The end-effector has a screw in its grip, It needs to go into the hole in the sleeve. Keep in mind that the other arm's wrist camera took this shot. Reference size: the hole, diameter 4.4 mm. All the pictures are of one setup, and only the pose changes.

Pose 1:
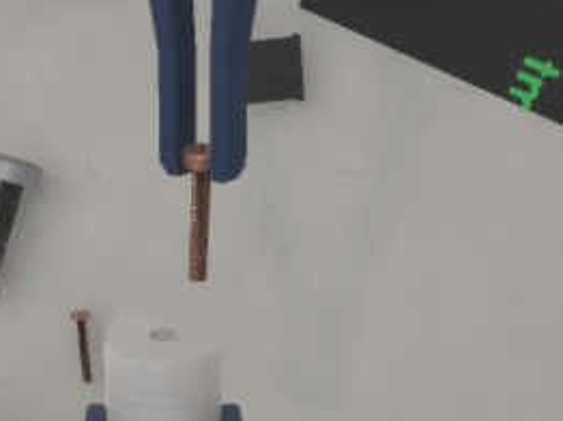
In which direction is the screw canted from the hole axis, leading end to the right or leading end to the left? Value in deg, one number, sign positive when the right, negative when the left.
-1
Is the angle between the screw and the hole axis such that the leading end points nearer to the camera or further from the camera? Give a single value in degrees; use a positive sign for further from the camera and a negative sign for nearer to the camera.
6
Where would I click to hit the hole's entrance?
[163, 334]
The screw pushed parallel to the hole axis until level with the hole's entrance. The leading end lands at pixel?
[197, 313]

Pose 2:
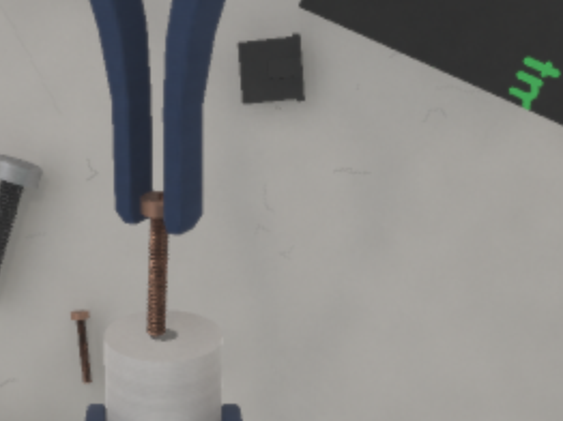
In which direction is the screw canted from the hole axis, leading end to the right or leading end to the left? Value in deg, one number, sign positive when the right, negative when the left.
-2
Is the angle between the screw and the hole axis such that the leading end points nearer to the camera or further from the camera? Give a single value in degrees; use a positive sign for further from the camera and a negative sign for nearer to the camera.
0
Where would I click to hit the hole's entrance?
[163, 334]
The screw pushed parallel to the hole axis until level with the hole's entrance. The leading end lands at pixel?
[155, 333]

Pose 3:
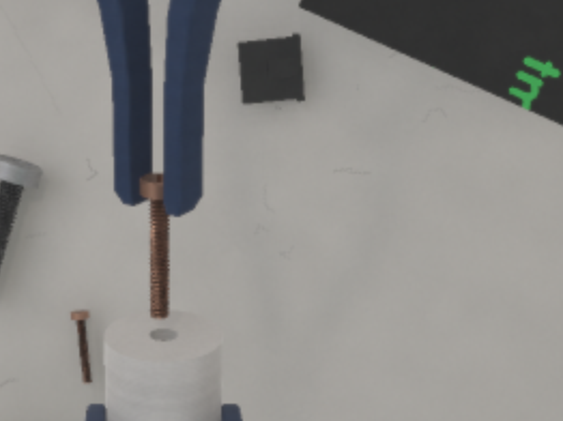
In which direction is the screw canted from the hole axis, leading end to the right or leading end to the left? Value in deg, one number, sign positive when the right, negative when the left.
0
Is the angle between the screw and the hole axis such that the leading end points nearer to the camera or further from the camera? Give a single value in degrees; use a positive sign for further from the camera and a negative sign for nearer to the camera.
0
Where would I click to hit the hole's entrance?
[163, 334]
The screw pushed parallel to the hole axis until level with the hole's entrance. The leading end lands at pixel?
[159, 334]

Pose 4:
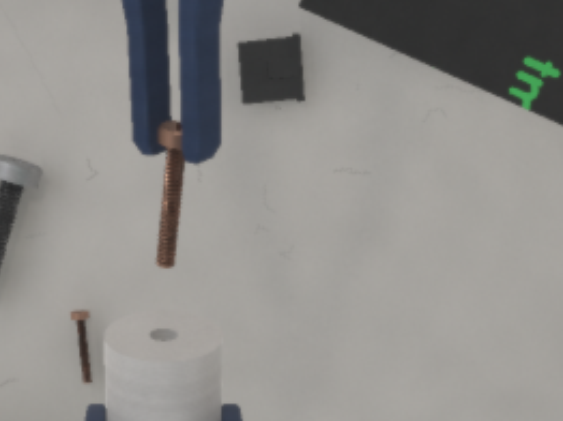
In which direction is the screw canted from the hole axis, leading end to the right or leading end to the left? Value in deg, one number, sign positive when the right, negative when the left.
-5
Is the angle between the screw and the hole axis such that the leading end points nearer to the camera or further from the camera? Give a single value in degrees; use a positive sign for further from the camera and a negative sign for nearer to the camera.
4
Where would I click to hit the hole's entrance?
[163, 334]
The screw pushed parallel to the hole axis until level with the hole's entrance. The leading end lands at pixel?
[165, 326]
